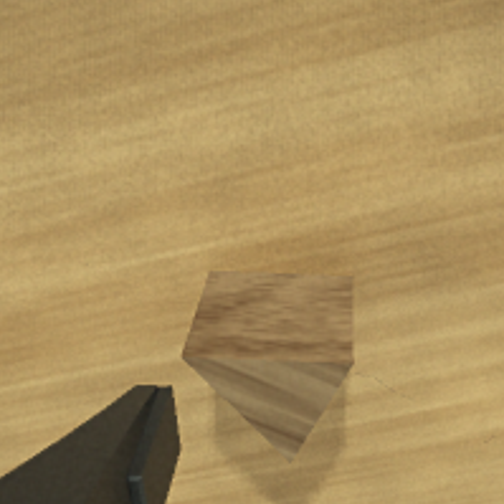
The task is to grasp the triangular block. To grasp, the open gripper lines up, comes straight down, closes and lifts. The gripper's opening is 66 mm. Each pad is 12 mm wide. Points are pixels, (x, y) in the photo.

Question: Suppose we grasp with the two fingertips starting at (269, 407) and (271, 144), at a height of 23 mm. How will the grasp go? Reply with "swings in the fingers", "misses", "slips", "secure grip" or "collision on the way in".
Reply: collision on the way in
